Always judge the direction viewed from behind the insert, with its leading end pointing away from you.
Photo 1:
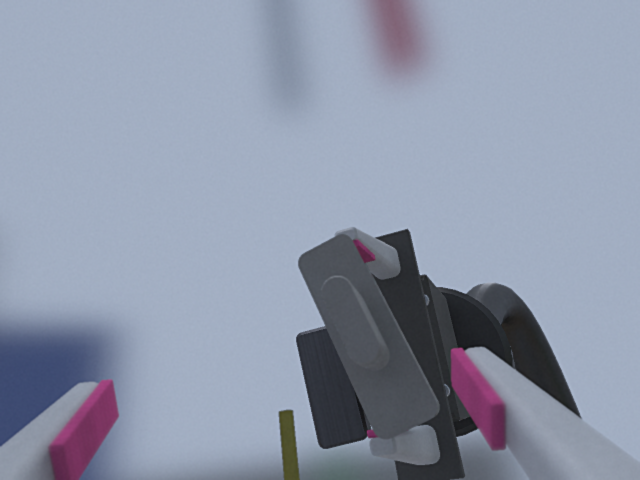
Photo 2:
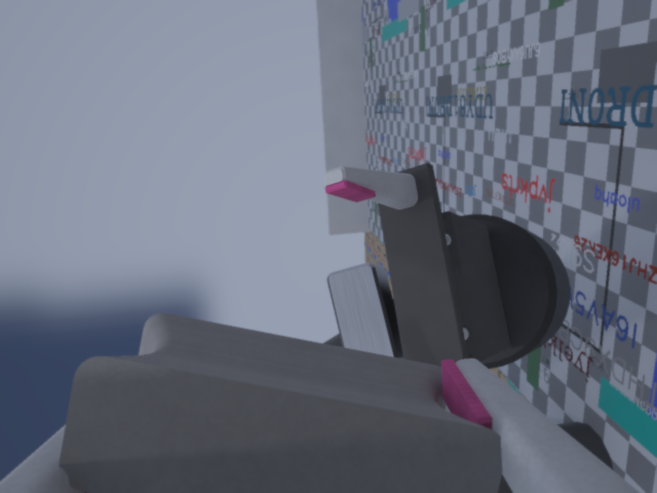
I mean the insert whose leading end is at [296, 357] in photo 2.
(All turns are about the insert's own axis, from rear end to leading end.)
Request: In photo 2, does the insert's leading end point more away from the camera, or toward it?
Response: away
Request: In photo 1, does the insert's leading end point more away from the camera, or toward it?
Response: toward
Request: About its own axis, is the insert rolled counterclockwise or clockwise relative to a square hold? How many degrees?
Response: 16° clockwise
